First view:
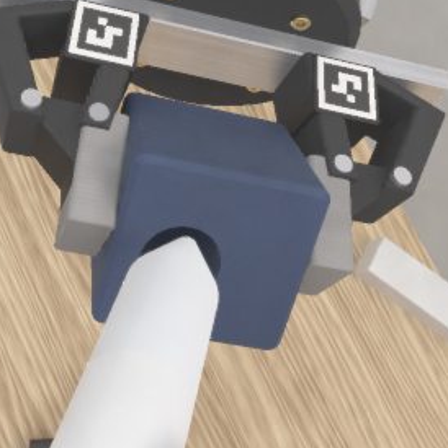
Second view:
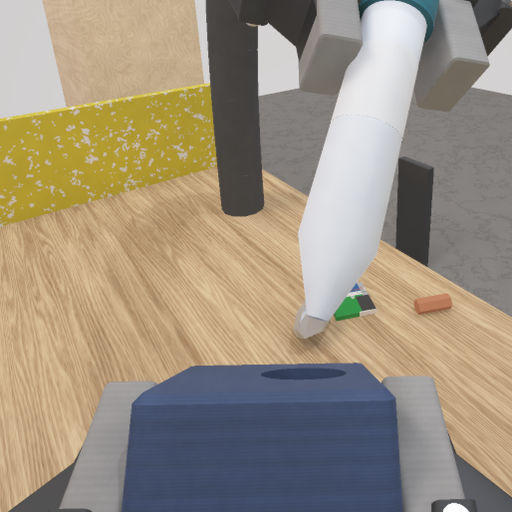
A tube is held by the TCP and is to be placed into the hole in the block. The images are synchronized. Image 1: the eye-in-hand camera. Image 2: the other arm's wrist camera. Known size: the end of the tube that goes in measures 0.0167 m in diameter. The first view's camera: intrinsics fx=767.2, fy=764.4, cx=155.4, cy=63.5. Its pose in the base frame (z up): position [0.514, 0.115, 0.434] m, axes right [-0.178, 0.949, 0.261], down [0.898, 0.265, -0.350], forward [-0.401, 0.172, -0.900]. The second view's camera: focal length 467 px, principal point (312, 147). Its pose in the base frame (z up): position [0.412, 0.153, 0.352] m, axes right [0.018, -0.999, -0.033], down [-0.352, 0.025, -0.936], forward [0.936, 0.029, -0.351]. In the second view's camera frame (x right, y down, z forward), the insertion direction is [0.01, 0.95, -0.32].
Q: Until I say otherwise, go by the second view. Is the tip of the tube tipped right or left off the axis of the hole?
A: left

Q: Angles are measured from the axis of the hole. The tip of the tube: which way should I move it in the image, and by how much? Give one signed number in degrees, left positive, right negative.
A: -16°

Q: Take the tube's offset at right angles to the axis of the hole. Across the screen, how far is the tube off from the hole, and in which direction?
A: 3 mm to the right

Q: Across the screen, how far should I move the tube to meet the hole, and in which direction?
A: 3 mm to the left

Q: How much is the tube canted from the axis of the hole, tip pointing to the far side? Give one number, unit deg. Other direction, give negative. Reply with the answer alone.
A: -6

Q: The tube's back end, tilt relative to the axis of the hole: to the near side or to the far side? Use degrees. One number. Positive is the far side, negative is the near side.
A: +6

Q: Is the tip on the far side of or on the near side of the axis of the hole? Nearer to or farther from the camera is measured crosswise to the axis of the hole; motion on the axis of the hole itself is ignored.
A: near side

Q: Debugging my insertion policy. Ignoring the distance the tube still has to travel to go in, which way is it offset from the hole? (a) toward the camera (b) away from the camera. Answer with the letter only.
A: a
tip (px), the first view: (186, 246)
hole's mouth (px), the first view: (179, 263)
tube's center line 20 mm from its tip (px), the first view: (165, 308)
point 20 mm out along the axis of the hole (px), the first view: (192, 322)
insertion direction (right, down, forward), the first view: [-0.09, -0.30, 0.95]
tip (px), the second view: (317, 318)
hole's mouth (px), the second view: (303, 373)
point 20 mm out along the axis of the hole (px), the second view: (302, 272)
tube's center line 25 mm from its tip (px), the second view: (348, 199)
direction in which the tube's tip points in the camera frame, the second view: [-0.27, 0.87, -0.40]
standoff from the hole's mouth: 11 mm
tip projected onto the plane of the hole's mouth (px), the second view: (318, 380)
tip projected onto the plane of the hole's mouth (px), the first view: (179, 218)

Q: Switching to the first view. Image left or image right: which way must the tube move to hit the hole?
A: Image left

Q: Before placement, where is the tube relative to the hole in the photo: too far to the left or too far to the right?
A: It's too far to the right.
